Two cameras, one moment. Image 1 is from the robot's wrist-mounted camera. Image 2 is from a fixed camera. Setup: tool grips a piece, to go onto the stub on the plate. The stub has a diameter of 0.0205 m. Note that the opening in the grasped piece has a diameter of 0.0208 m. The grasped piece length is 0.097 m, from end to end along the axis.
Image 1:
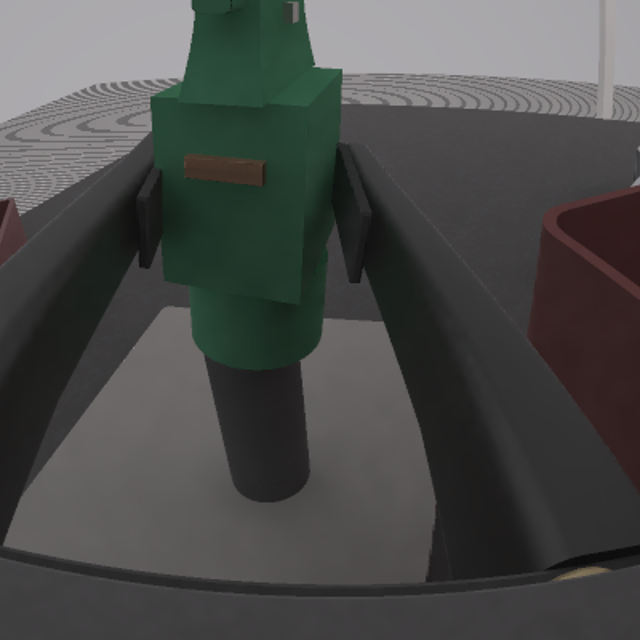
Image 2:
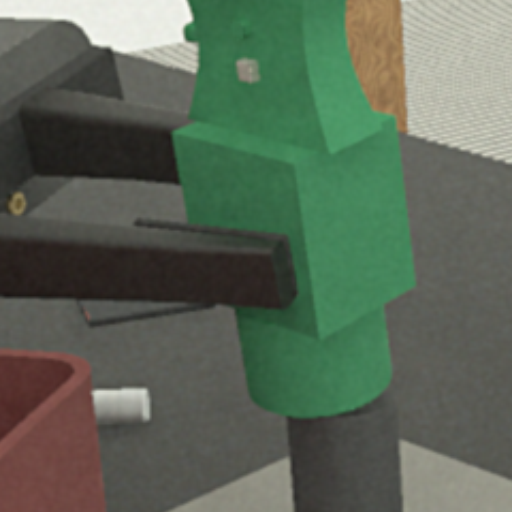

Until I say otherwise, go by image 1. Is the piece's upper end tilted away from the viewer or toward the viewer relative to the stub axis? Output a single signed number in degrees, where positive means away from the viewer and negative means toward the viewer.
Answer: -1
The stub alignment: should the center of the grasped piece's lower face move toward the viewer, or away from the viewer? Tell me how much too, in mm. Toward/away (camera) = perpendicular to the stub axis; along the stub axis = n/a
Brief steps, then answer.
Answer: Image 1: lower end at (256, 329), stub at (248, 333)
Image 2: lower end at (319, 381), stub at (340, 394)
Let g be the gap along the axis, d the offset away from image 1's camera, and s the offset to the right in image 1
s ≈ 1.8 mm
In image 1 it looks 0.5 mm out along the axis: 0.81 g + 0.59 d - 0.01 s = 0.5
In image 2 it looks -3.7 mm across the axis (right is positive): 0.91 d - 0.41 s = -3.7
Solving: g = 3.0 mm, d = -3.3 mm
Answer: Away, 3.3 mm
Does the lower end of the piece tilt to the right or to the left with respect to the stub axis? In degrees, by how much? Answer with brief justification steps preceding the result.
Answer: Lower end at (256, 329)
50 mm back along its center line: (257, 82)
If it were straight, that would be at (219, 84)
The difference has a component of 37.4 px to the right
At about 5.99 px/mm, that's 37.4 / 5.99 = 6.2 mm
Its upper end leans asin(6.2 / 50) = 7° that way, so its lower end points to the left
Answer: Left, 7°
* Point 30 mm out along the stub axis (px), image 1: (227, 203)
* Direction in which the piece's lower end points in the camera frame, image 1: [0.02, 0.89, 0.45]
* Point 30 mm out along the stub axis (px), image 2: (330, 238)
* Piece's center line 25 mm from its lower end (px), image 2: (301, 257)
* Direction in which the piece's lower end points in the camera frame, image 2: [0.15, 0.92, 0.37]
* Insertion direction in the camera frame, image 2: [0.08, 0.96, 0.27]
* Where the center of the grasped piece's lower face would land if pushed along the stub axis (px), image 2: (320, 396)
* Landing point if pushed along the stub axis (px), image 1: (258, 340)
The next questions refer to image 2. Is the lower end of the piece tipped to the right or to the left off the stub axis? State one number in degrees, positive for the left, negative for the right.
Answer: -4
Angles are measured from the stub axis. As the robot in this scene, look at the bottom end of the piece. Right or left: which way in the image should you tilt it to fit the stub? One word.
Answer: left
